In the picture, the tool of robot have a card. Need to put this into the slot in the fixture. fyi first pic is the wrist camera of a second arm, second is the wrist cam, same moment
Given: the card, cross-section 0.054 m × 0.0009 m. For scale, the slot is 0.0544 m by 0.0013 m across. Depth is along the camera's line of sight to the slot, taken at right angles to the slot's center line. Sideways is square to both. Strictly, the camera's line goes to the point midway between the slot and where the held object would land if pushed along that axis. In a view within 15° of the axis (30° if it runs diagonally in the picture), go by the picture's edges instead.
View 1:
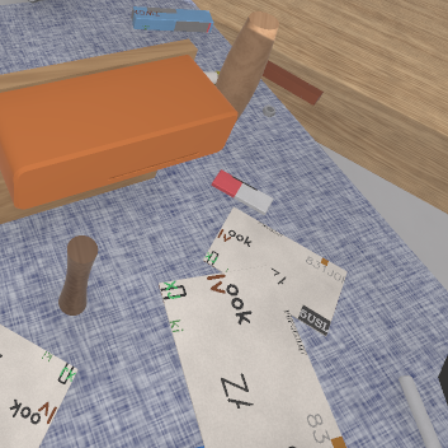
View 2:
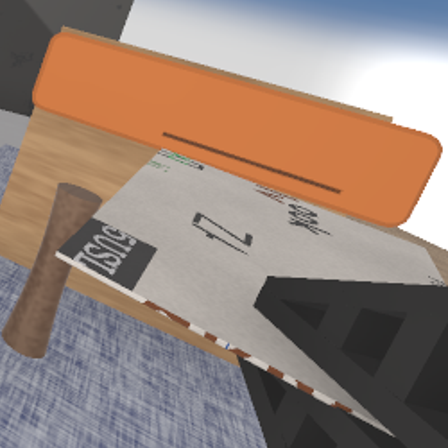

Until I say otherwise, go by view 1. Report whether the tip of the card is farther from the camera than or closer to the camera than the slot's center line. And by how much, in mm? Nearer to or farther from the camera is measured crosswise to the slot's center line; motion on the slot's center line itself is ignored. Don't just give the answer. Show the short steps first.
View 1: tip at (215, 273), slot at (155, 165)
View 2: tip at (278, 193), slot at (246, 161)
Let g be the gap along the axis, d the offset away from view 1's camera, and s the offset to the right in view 1
s ≈ -3.6 mm
In view 1 it looks 54.2 mm out along the axis: 0.87 g + 0.48 d = 54.2
In view 2 it looks 9.7 mm out along the axis: 0.24 g + 0.82 d + 0.51 s = 9.7
Solving: g = 65.0 mm, d = -5.0 mm
Answer: Closer, 5.0 mm

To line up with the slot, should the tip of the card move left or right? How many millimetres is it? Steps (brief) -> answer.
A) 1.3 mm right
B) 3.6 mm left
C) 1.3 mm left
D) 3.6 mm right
Tip at (215, 273), slot at (155, 165)
Gap along the axis ≈ 64.6 mm
Pushed straight in, it lands at (147, 165)
Its miss has a component of 6.9 px left
Scale that way ≈ 1.92 px/mm
Offset = 6.9 / 1.92 = 3.6 mm
Answer: D
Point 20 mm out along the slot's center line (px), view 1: (174, 195)
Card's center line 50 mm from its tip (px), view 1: (259, 398)
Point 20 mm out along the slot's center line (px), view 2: (259, 173)
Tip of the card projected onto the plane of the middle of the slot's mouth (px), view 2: (231, 149)

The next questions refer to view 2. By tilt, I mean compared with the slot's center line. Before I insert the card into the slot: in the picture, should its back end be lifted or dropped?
Lifted

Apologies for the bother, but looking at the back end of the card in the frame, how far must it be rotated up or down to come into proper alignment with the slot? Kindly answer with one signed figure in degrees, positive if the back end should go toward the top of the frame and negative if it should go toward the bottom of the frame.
+2°
